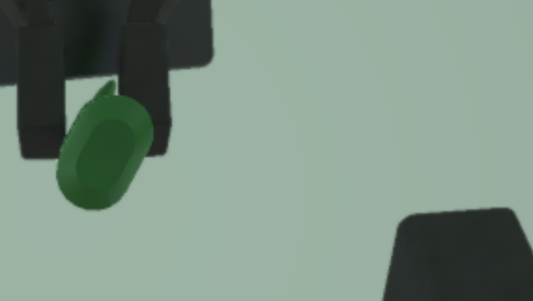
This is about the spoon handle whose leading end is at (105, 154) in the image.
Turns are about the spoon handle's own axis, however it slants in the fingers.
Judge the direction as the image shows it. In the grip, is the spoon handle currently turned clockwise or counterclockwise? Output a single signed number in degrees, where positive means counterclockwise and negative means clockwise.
-30
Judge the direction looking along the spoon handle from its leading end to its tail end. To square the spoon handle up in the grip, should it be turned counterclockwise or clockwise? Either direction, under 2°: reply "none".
Counterclockwise
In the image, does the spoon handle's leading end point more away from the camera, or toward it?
Toward
